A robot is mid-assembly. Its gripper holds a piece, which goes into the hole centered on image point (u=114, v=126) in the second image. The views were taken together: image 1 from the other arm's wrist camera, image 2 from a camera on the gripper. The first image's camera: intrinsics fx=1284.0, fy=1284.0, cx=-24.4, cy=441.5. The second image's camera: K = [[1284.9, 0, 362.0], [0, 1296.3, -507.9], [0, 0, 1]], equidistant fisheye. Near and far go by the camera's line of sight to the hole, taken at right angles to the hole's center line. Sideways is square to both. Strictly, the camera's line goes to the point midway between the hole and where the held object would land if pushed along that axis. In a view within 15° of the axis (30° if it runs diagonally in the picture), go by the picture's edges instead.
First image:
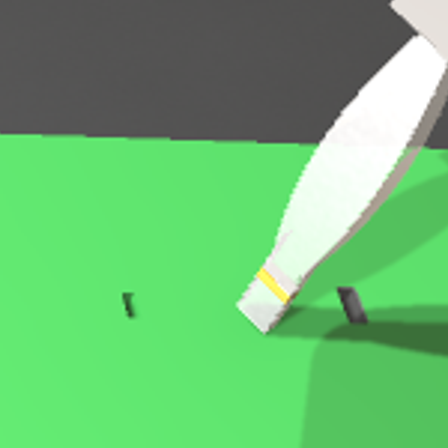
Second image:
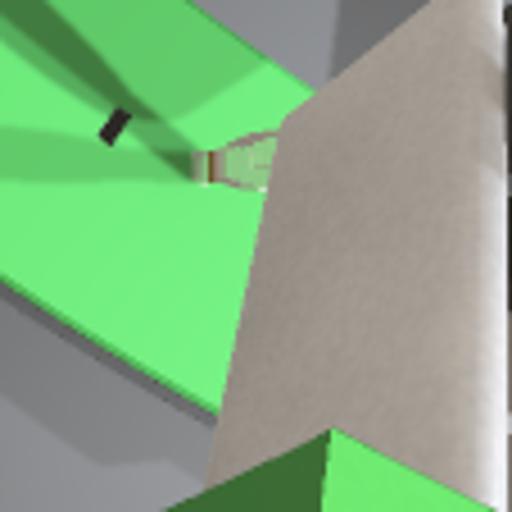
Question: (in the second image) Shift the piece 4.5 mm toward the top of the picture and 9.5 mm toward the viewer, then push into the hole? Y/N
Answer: No. Tilt the piece's back end 3° toward the bottom of the picture and 2° toward the viewer, pivoting on its tip. Twist it 31° clockwise, as seen from its back end. Then make that move, and push it straight in.

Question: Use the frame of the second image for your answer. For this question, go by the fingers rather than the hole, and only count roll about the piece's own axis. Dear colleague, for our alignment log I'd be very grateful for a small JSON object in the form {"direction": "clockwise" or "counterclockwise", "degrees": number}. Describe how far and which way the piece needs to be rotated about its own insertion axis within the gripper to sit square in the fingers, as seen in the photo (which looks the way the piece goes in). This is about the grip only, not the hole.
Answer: {"direction": "clockwise", "degrees": 31}
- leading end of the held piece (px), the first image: (254, 317)
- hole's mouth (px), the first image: (352, 305)
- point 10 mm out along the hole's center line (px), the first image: (403, 233)
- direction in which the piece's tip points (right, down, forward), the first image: [-0.20, 0.48, 0.85]
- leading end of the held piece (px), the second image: (198, 168)
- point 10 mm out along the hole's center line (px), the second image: (140, 125)
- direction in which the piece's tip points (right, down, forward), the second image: [-0.47, 0.48, 0.74]
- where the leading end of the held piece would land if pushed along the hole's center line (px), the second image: (198, 168)
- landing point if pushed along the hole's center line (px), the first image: (253, 319)

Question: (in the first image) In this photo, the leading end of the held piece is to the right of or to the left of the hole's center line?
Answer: left

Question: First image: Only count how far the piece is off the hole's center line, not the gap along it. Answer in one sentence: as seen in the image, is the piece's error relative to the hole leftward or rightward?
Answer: Its error is leftward.
